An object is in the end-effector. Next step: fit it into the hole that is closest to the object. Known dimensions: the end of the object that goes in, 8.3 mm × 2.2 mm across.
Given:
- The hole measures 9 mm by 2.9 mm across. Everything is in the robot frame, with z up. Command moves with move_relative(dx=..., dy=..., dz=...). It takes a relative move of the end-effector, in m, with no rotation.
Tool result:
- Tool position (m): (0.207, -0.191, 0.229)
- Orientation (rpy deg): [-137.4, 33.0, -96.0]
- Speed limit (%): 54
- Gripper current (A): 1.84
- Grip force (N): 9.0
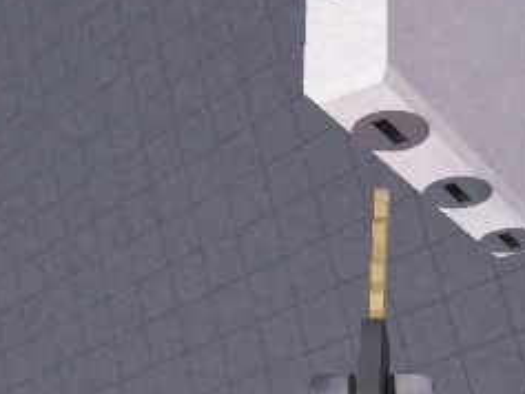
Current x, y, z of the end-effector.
(0.207, -0.191, 0.229)
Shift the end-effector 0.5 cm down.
move_relative(dx=0.000, dy=0.000, dz=-0.005)
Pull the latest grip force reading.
9.0 N
